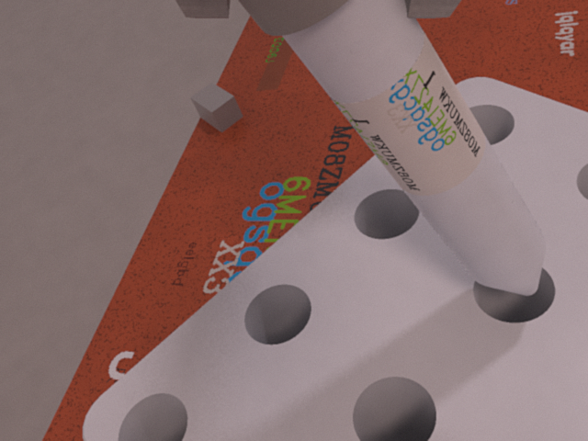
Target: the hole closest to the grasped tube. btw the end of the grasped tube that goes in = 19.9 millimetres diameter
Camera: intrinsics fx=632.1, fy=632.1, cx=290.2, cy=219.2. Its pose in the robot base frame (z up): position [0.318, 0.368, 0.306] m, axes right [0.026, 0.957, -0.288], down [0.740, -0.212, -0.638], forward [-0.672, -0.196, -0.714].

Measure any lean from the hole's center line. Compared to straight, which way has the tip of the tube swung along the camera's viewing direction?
Away from the camera
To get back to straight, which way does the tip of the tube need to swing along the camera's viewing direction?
Toward the camera
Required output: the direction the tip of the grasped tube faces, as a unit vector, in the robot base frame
[0.01, 0.30, -0.95]
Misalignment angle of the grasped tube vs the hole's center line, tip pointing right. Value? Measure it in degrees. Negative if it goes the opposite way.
17
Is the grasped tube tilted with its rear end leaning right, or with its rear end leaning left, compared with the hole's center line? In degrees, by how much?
left, 17 deg
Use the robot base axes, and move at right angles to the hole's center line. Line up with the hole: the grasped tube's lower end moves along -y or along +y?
-y
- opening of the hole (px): (513, 289)
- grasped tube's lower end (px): (528, 287)
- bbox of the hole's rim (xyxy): [473, 258, 555, 323]
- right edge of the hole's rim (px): (555, 289)
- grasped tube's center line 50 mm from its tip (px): (450, 174)
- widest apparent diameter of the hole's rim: 82 px
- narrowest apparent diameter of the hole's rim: 64 px
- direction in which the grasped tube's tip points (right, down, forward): [0.56, 0.55, 0.62]
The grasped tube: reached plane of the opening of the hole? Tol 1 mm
yes
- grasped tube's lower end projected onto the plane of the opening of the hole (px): (528, 289)
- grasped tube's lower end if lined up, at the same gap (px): (513, 287)
